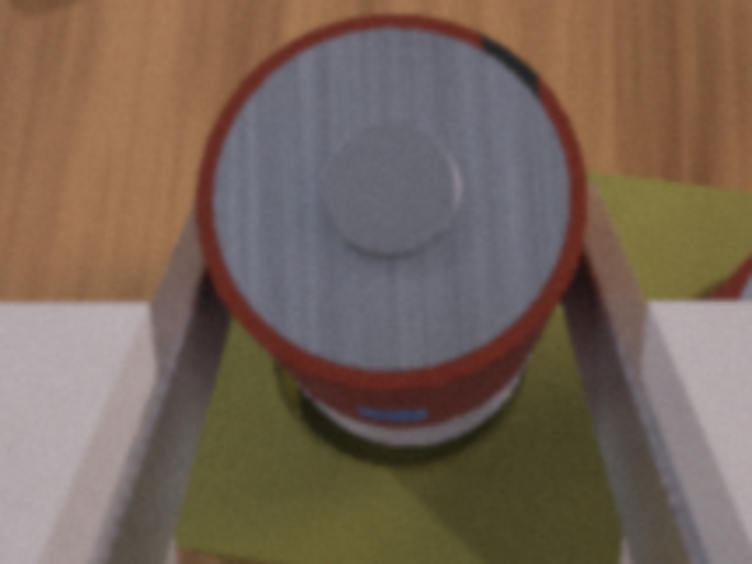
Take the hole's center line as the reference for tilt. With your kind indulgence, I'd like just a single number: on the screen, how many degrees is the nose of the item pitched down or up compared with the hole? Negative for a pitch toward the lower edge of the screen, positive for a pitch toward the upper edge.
+4°

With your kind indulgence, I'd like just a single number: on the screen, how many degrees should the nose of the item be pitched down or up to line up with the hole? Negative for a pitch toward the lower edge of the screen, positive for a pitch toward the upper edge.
-4°

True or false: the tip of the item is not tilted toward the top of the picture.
False

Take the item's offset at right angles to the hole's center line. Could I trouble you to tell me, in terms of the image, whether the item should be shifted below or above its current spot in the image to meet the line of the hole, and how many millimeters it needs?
Below, 1.0 mm

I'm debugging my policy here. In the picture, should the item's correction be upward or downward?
Downward

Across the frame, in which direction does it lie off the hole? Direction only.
right

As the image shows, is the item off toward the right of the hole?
Yes

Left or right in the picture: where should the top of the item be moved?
Right
